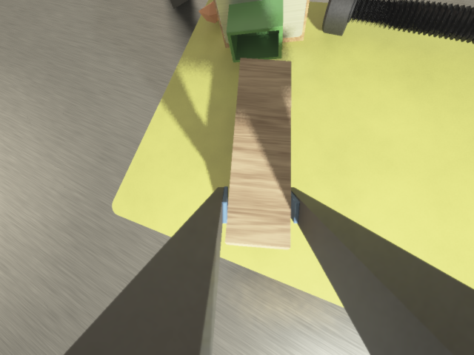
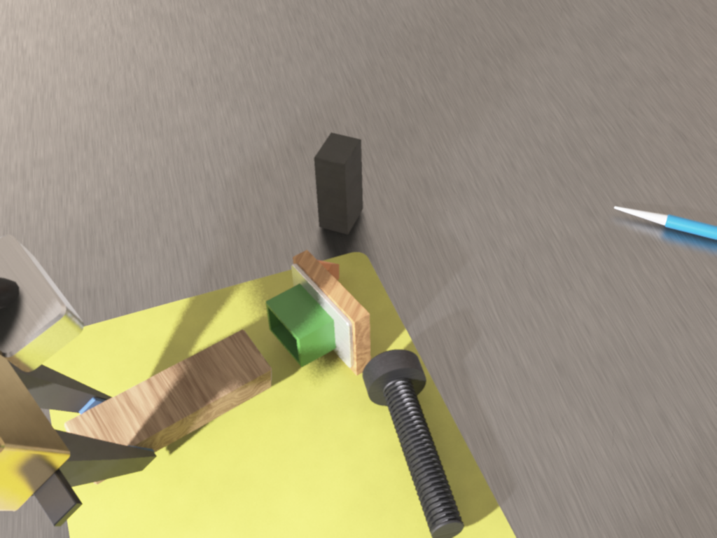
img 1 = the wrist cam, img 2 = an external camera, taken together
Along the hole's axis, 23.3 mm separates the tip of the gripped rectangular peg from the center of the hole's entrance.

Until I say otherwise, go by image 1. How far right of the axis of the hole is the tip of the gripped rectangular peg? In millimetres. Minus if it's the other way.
7
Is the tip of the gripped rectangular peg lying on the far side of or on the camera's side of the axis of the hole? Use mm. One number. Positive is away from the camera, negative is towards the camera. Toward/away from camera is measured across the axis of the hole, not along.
-1
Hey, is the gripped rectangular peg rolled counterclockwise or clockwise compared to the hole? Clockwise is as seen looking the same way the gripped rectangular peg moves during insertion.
Clockwise
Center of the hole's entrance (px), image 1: (255, 46)
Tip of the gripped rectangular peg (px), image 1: (263, 70)
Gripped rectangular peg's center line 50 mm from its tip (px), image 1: (260, 132)
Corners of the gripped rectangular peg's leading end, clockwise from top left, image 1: (242, 57), (289, 61), (282, 81), (240, 79)
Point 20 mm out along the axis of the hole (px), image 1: (254, 68)
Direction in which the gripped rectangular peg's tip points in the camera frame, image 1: [0.08, -0.96, 0.27]
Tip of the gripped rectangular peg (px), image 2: (258, 357)
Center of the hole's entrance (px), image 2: (283, 334)
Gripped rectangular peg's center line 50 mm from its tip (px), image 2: (188, 395)
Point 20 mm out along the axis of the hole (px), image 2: (257, 348)
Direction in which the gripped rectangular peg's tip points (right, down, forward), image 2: [0.82, -0.43, 0.39]
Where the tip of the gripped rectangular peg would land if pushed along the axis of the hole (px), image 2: (289, 340)
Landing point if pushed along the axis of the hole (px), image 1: (264, 45)
